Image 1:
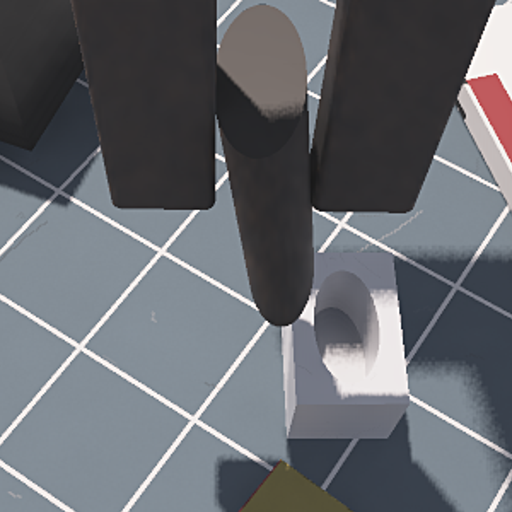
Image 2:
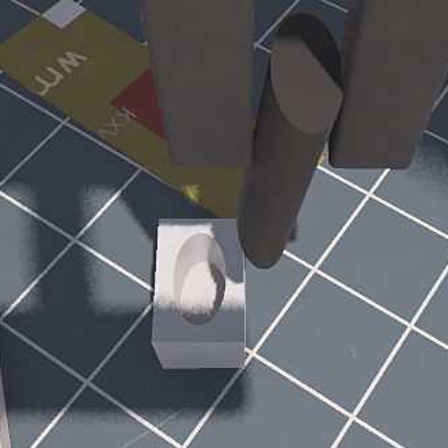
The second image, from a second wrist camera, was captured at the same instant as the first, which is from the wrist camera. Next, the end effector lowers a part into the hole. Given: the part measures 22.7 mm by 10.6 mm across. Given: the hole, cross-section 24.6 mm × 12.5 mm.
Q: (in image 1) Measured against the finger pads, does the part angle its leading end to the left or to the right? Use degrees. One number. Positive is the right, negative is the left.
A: 9
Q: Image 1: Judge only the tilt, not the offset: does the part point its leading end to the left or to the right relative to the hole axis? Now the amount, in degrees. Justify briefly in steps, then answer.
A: Leading end at [280, 265]
30 mm back along its center line: [263, 115]
If it were straight, that would be at [304, 111]
The difference has a component of 38.1 px to the left
At about 8.36 px/mm, that's 38.1 / 8.36 = 4.6 mm
Its upper end leans asin(4.6 / 30) = 9° that way, so its leading end points to the right
So: Right, 9°
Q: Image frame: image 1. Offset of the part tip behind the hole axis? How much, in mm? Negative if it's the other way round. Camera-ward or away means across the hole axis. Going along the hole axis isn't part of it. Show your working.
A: Image 1: leading end at [280, 265], hole at [346, 325]
Image 2: leading end at [262, 219], hole at [199, 277]
Let g be the gap along the axis, d the offset away from image 1's camera, and s the offset to the right in image 1
s ≈ -13.6 mm
In image 1 it looks 5.8 mm out along the axis: 0.54 g + 0.84 d + 0.08 s = 5.8
In image 2 it looks 9.2 mm out along the axis: 0.5 g - 0.78 d + 0.38 s = 9.2
Solving: g = 20.7 mm, d = -5.1 mm
So: -5.1
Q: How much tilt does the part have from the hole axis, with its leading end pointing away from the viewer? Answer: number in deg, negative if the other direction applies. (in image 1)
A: 3
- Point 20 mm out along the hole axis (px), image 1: [368, 260]
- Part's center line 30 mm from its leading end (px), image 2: [298, 100]
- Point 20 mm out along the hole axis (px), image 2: [190, 228]
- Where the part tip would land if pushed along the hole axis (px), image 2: [261, 272]
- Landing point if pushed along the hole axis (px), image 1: [270, 331]
